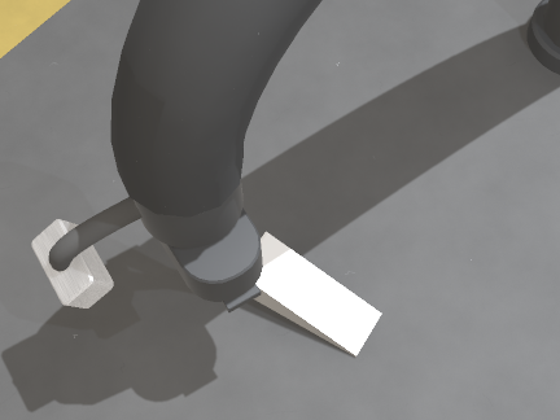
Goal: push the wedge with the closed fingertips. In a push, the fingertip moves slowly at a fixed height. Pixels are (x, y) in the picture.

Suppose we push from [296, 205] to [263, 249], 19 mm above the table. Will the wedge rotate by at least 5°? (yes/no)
yes
